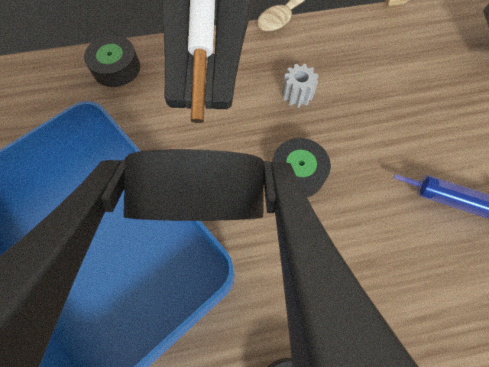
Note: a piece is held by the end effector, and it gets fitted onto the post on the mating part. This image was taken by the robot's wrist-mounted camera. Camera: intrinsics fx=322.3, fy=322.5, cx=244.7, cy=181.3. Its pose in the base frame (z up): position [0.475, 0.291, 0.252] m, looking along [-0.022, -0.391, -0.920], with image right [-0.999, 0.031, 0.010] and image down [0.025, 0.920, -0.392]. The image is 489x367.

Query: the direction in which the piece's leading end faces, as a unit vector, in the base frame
[-0.03, -0.94, 0.35]
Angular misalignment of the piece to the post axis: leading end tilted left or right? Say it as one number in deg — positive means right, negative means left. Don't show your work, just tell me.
-2
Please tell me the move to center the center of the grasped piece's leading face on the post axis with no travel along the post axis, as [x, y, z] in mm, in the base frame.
[0.5, -0.2, -0.9]
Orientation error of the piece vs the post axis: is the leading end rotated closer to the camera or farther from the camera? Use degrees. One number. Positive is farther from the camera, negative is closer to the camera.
-6
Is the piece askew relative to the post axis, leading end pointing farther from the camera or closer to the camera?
closer
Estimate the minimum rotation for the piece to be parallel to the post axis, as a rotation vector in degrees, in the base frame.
[6, 0, -1]
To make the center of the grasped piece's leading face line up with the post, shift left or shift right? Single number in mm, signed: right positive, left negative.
-0.4
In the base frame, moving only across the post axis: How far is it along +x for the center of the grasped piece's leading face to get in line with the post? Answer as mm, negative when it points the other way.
+0.5
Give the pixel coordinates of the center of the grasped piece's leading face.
(196, 158)
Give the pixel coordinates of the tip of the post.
(197, 120)
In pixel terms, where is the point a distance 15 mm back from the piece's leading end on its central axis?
(195, 204)
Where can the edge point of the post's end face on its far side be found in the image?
(197, 123)
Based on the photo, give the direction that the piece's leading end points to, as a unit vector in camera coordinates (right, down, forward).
[0.01, -1.00, 0.05]
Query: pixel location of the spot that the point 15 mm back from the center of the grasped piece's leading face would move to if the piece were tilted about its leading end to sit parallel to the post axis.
(194, 204)
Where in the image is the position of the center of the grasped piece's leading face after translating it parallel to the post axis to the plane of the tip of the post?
(198, 120)
